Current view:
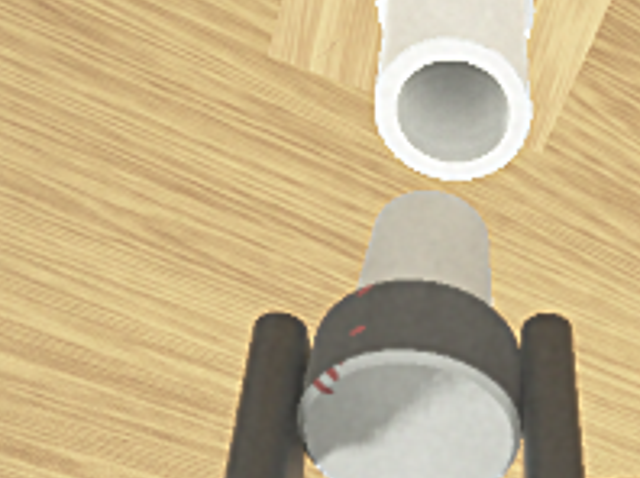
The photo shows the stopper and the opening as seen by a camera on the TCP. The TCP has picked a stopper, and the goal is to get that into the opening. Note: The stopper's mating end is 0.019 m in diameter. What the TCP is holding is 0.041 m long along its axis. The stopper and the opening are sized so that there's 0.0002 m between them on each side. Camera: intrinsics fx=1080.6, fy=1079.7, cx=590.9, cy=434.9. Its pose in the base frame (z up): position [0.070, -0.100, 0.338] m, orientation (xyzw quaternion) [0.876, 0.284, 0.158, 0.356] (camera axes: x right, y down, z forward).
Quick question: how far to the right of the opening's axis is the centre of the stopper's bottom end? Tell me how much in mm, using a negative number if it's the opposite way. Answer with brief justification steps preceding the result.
Leading end at [431, 239], opening at [453, 113]
Gap along the axis ≈ 36.6 mm
Pushed straight in, it lands at [437, 112]
Its miss has a component of 16.1 px to the left
Scale that way ≈ 5.97 px/mm
Offset = 16.1 / 5.97 = 2.7 mm
Answer: -2.7
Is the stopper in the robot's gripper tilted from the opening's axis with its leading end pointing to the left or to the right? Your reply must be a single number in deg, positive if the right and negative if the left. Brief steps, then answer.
Leading end at [431, 239]
30 mm back along its center line: [416, 379]
If it were straight, that would be at [424, 378]
The difference has a component of 8.3 px to the left
At about 8.02 px/mm, that's 8.3 / 8.02 = 1.0 mm
Its tail end leans asin(1.0 / 30) = 2° that way, so its leading end points to the right
Answer: 2
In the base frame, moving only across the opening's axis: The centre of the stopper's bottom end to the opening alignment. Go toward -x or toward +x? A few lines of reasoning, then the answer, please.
Move to the right ≈ 2.7 mm, along [0.86, 0.50, 0.00]
Move away from the viewer ≈ -0.1 mm, along [0.50, -0.86, 0.00]
x: 2.7 × 0.86 + -0.1 × 0.5 = 2.3 mm
Answer: +x
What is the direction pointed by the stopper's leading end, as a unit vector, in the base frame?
[0.03, 0.02, -1.00]
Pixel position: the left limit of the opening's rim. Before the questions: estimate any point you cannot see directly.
[395, 108]
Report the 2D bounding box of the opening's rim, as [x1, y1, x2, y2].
[396, 59, 510, 163]
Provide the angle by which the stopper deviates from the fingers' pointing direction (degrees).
4
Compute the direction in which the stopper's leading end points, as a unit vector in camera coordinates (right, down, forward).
[-0.04, -0.71, 0.70]
